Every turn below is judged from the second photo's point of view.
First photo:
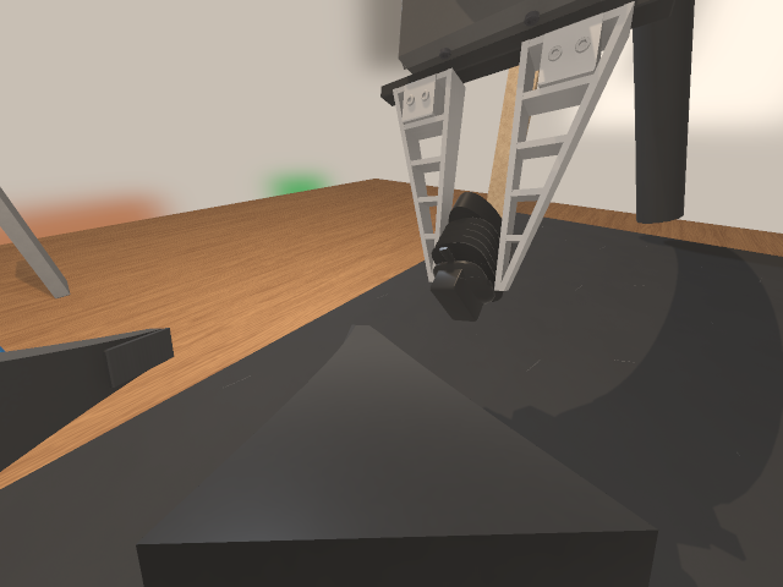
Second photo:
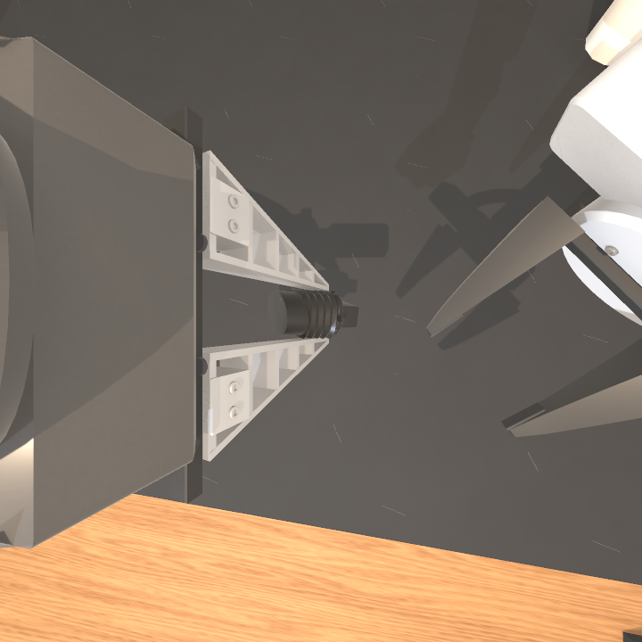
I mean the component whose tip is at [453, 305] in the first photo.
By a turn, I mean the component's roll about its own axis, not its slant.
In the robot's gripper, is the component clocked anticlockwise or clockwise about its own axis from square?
Clockwise
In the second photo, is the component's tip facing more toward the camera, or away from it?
Away
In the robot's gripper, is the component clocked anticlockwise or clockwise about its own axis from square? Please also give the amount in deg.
13° clockwise
